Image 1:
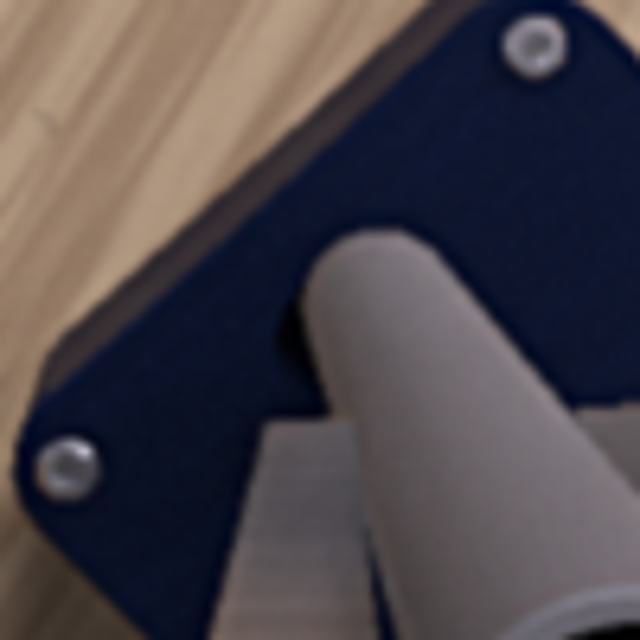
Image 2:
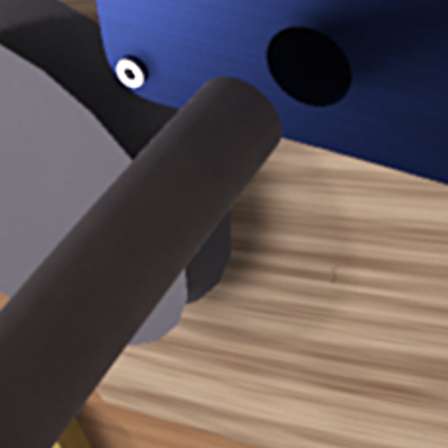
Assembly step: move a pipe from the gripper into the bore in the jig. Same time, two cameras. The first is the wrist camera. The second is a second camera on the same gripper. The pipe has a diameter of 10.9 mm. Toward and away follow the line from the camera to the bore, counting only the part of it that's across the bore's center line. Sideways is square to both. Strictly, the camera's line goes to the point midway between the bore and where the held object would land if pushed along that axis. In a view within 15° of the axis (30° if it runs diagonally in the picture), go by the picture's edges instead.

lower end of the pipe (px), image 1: [379, 304]
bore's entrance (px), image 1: [347, 341]
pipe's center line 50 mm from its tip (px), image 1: [440, 419]
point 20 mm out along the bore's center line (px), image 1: [363, 392]
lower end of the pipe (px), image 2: [239, 116]
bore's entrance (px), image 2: [308, 67]
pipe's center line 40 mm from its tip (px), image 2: [17, 387]
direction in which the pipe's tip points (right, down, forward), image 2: [0.41, -0.62, 0.67]
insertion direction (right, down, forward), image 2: [0.39, -0.61, 0.69]
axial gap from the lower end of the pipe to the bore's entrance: 9.4 mm
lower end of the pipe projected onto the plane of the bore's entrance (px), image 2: [275, 73]
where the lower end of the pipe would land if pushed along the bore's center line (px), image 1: [370, 284]

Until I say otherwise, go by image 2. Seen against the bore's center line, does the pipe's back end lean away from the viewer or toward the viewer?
away

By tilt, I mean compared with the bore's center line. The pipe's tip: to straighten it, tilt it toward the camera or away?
Away, by 2°.

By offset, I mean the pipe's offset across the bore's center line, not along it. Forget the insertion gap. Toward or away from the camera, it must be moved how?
Toward the camera

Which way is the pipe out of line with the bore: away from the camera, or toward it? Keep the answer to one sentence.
It is out of line away from the camera.

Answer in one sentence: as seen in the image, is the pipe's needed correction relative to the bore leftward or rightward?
Its needed correction is rightward.

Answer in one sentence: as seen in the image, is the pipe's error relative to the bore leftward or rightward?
Its error is leftward.
